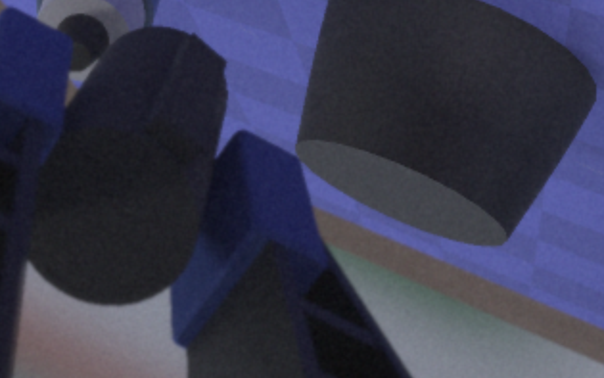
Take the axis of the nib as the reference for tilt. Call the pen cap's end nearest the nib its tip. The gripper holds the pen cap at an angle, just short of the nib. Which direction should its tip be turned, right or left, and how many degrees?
Left, 4.1 degrees
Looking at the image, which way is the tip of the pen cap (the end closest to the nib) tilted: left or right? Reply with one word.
right
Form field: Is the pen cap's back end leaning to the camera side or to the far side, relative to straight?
The back end leans 11.1° to the camera side.
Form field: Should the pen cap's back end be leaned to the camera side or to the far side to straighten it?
The back end should be leaned 11.1° to the far side.
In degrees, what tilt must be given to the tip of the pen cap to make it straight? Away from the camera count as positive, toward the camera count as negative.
-11.1°
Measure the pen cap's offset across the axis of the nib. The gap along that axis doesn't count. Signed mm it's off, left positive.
-12 mm
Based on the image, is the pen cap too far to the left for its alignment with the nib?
No
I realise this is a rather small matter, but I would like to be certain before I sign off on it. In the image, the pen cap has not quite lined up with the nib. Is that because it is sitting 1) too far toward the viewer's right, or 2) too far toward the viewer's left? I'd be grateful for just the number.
1
